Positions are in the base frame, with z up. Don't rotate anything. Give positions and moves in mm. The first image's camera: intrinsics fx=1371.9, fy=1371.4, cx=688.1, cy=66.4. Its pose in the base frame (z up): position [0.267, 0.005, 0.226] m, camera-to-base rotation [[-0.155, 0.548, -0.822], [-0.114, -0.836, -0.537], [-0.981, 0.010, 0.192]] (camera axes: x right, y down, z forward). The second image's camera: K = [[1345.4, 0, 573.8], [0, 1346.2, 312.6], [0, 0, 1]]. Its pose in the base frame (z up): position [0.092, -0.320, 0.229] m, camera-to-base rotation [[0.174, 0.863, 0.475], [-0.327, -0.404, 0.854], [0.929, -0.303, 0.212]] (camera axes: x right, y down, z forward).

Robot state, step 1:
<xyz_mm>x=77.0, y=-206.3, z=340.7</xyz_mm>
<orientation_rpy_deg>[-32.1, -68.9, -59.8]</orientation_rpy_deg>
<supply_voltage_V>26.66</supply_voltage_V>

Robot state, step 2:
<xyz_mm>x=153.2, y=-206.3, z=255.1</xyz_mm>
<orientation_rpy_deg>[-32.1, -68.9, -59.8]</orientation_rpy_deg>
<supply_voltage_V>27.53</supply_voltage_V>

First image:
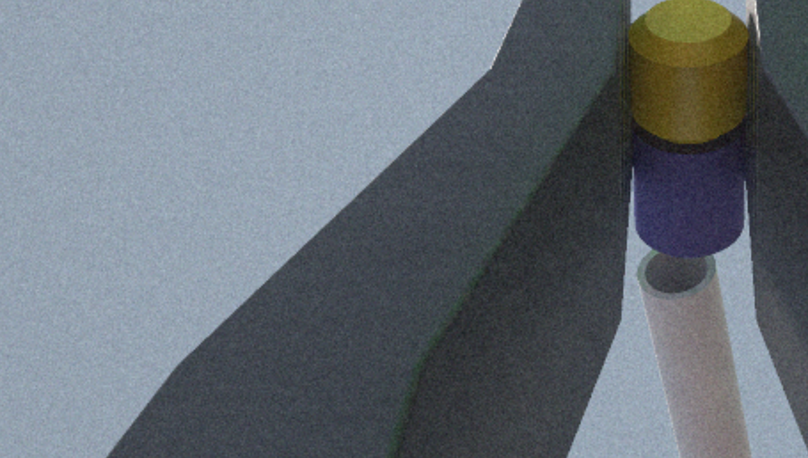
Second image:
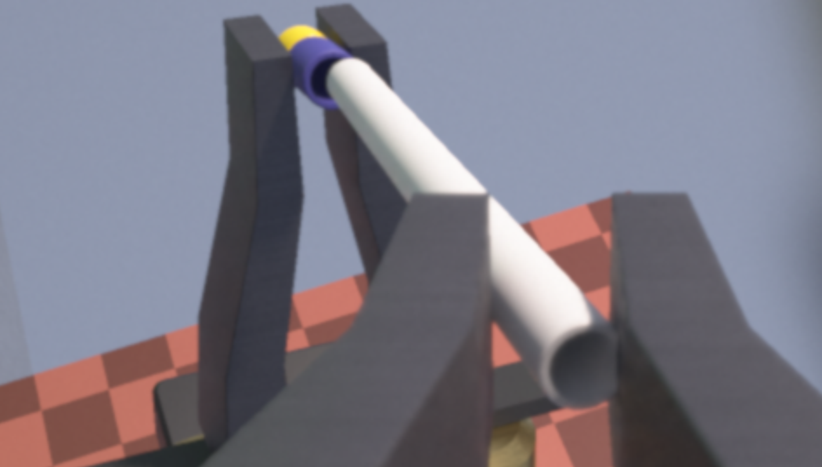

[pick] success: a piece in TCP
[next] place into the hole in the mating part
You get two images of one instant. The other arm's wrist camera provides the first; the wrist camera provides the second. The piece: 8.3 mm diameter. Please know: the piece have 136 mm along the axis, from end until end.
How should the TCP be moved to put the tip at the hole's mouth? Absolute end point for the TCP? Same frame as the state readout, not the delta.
x=154.0, y=-199.6, z=252.8
